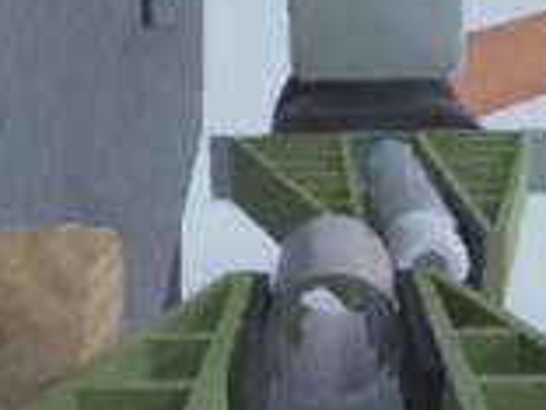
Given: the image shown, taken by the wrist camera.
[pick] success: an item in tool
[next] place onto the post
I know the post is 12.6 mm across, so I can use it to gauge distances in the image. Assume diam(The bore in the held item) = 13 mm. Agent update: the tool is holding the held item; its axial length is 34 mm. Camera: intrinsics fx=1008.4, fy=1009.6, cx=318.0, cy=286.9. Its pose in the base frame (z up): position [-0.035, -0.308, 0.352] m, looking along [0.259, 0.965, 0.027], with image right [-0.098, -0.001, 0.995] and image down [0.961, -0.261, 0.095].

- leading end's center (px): (332, 269)
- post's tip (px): (430, 270)
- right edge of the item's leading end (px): (388, 269)
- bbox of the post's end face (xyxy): [398, 239, 461, 300]
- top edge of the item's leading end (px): (332, 214)
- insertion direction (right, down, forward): [0.01, -0.26, 0.97]
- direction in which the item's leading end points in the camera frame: [0.01, -0.26, 0.97]
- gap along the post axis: 9.4 mm
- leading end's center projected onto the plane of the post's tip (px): (332, 254)

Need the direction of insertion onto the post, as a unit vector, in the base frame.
[0.00, 1.00, 0.01]

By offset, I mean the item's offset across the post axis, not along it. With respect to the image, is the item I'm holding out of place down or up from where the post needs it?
up

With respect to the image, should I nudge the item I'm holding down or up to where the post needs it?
down

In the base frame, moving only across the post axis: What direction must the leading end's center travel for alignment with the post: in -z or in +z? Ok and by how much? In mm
+z, 15.3 mm

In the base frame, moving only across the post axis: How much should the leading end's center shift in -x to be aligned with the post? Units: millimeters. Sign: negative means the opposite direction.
-1.0

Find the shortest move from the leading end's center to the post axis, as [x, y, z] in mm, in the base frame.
[1.0, -0.2, 15.3]

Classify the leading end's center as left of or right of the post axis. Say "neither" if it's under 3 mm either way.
left
